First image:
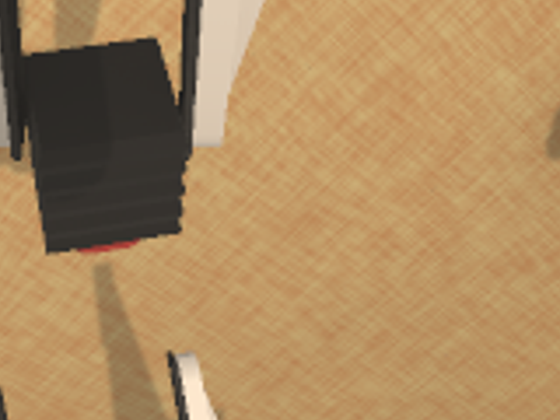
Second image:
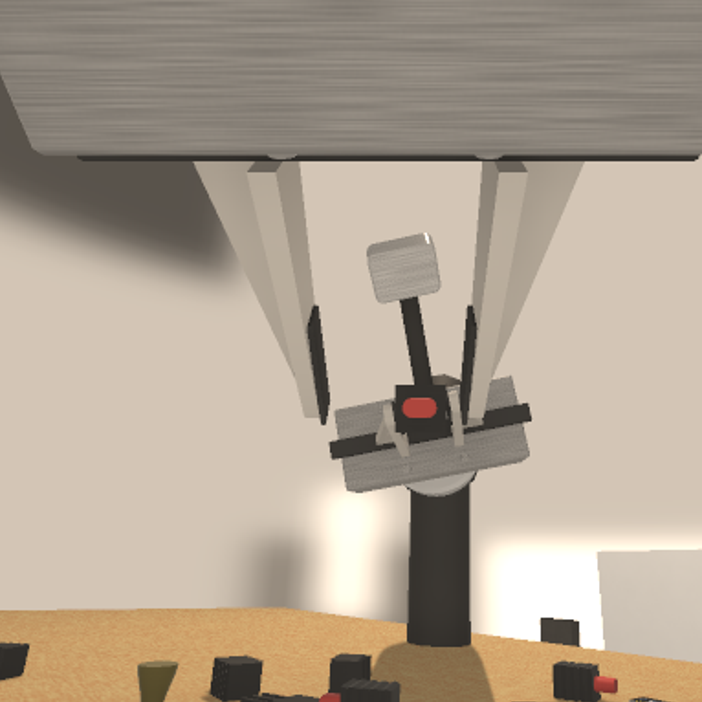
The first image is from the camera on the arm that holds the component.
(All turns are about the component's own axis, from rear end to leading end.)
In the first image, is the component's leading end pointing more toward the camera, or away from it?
away
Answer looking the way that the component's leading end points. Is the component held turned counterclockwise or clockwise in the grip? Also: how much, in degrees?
11 deg counterclockwise
